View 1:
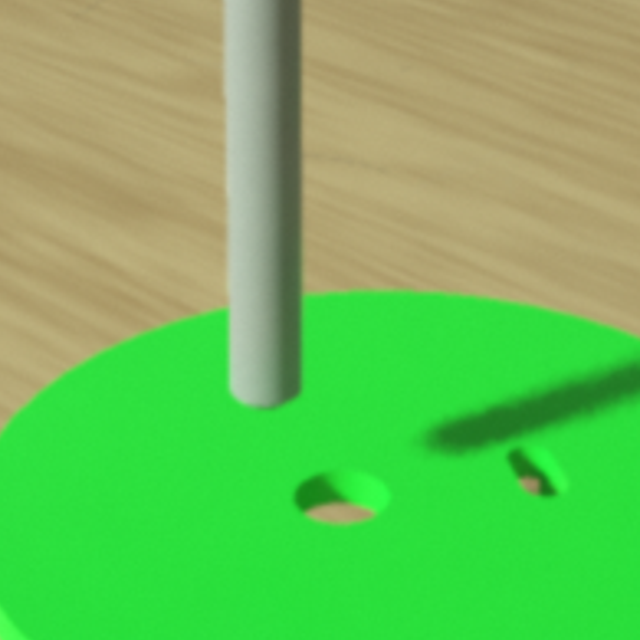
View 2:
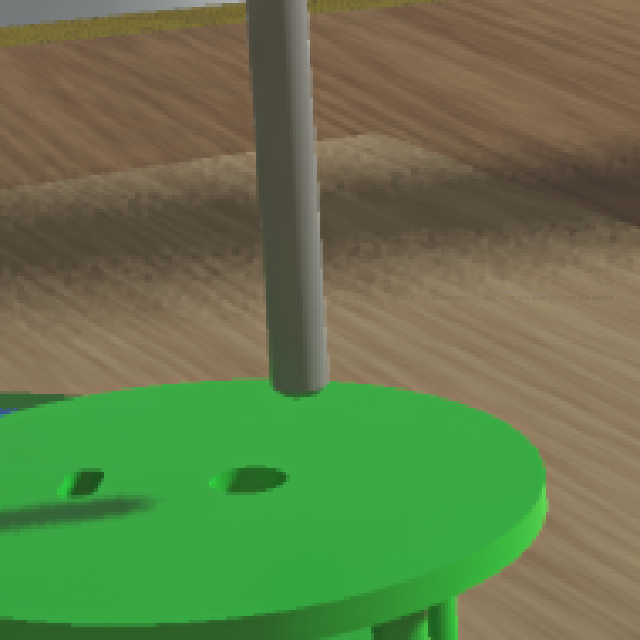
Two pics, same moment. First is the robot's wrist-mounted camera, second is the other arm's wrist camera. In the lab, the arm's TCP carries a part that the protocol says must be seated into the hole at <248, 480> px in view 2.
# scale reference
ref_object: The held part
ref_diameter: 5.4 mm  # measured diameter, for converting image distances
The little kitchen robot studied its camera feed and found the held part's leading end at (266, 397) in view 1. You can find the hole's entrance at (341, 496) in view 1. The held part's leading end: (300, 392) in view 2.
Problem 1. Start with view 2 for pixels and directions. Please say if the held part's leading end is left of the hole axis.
no

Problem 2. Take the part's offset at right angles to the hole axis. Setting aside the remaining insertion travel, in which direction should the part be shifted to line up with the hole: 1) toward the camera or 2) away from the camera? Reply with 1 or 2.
2

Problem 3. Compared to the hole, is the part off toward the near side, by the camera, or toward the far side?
Toward the near side, 1.9 mm.

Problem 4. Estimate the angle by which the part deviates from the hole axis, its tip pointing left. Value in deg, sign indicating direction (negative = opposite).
0

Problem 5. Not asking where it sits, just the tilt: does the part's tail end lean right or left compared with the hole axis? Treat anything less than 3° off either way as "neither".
neither

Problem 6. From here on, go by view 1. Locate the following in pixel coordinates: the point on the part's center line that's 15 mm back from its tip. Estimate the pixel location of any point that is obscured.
(265, 215)

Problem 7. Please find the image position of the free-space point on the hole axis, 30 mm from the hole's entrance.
(344, 135)

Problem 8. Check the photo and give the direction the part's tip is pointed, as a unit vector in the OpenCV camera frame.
[-0.03, 0.92, 0.39]

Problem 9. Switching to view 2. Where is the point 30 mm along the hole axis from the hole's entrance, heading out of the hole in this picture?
(227, 166)

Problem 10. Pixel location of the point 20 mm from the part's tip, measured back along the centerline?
(287, 180)

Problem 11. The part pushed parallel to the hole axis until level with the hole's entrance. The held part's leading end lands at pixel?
(306, 482)

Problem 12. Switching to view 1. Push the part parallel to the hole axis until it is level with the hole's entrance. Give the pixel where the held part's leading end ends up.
(267, 498)

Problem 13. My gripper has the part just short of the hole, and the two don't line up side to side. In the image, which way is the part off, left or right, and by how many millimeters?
Left, 5.6 mm

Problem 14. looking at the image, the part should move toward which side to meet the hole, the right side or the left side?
the right side
